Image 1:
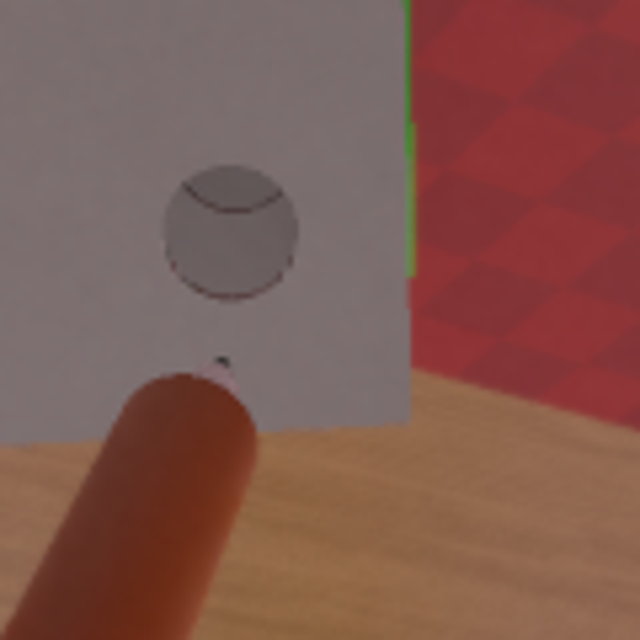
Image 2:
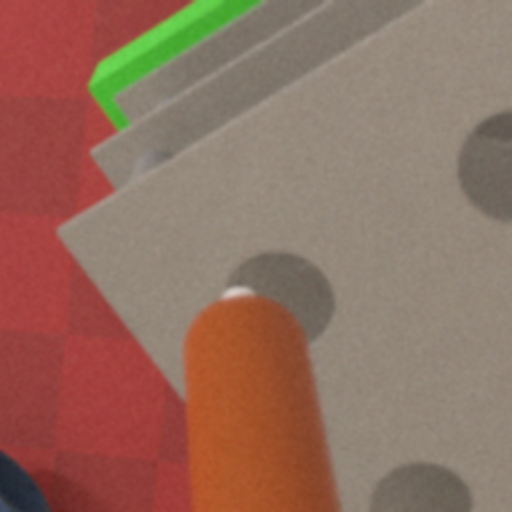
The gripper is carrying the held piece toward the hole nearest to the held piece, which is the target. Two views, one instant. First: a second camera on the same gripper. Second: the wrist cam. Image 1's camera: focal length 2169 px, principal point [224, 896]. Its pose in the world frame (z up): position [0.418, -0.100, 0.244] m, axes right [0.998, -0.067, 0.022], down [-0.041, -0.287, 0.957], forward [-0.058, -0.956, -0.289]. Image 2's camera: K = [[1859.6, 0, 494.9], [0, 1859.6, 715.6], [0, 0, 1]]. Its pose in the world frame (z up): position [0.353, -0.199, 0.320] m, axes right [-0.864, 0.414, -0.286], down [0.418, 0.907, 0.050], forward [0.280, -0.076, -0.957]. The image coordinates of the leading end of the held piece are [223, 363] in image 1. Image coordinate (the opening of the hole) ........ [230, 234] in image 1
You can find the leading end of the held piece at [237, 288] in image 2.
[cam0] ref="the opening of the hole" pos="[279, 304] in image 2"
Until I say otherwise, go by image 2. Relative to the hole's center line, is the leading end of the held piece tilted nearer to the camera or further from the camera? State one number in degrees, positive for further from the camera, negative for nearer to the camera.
5
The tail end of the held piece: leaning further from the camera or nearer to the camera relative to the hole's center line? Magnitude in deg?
Nearer, 5°
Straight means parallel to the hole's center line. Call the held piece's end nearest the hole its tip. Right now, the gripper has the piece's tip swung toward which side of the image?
Left
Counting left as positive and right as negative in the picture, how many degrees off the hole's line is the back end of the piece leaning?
-7°
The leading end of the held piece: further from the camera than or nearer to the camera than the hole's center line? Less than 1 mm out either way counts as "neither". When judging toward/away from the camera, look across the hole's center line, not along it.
Nearer
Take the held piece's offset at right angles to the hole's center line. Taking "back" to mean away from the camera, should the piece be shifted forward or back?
back
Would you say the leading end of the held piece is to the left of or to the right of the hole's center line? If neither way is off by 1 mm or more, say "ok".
Left
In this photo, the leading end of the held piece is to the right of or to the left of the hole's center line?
Left
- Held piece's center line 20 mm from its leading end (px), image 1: [179, 459]
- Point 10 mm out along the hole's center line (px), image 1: [227, 275]
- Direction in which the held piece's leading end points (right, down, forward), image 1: [0.17, -0.57, 0.81]
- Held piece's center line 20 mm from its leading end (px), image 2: [248, 366]
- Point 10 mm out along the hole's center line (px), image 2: [272, 345]
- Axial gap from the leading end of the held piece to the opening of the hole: 11.0 mm
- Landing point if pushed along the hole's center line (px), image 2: [246, 245]
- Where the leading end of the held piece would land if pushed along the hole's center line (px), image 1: [226, 315]
